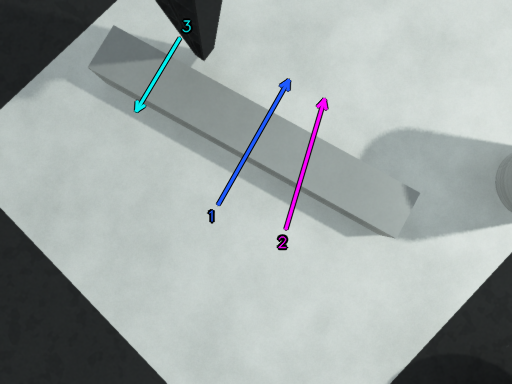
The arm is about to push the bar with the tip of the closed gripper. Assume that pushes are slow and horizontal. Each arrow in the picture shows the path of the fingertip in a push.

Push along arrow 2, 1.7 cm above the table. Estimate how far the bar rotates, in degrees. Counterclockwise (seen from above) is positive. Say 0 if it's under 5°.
31
